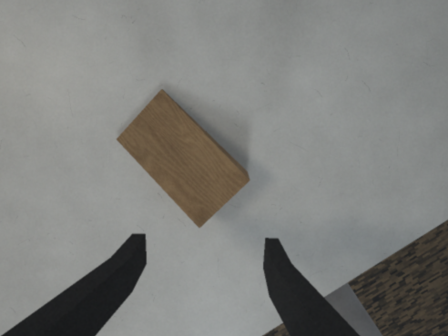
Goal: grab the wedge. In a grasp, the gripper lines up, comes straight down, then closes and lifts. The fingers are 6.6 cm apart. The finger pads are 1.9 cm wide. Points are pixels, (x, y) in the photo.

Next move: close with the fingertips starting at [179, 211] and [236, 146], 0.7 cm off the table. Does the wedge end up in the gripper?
Yes.
